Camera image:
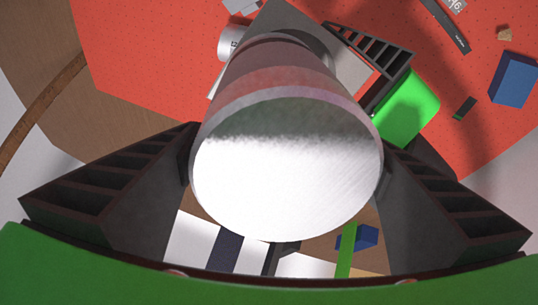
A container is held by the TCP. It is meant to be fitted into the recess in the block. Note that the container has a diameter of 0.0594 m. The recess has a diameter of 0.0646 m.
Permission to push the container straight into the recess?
Not yet. Move the container 9.0 mm right and 2.5 mm to the far side. Then guide it straight in.
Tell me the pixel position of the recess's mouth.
[287, 77]
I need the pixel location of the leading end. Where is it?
[273, 77]
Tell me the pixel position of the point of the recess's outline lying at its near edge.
[278, 29]
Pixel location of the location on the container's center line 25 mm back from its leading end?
[275, 91]
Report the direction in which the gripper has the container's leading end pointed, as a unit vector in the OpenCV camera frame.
[-0.03, -0.57, 0.82]
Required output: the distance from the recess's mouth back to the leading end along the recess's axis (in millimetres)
2.4
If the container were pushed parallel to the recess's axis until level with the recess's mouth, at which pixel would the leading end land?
[273, 76]
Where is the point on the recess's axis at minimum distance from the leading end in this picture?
[288, 79]
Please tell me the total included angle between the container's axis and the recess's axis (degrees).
0.8
